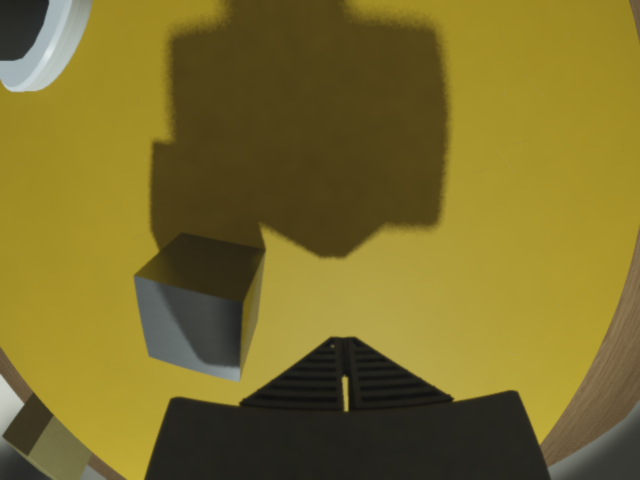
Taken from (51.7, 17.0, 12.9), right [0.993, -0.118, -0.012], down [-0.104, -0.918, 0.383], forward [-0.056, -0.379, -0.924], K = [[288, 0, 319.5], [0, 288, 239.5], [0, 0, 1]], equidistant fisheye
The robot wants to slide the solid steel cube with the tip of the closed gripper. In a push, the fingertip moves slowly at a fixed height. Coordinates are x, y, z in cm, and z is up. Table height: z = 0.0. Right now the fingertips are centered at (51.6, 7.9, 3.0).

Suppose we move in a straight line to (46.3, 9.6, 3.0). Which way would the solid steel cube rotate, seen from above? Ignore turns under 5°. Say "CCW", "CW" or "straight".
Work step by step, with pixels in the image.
The push goes from (342, 340) to (223, 317).
In the image, it goes mostly left.
The center of mass is at (205, 303). Projected to the push's height, it's at (201, 311).
The push's line passes through the center of mass.
Pushing left, through the center of mass, slides it with almost no turn.
Answer: straight

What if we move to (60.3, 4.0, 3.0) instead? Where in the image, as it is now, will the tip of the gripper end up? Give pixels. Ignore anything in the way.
(493, 363)

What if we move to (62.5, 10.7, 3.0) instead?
(552, 257)

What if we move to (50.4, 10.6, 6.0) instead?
(304, 343)
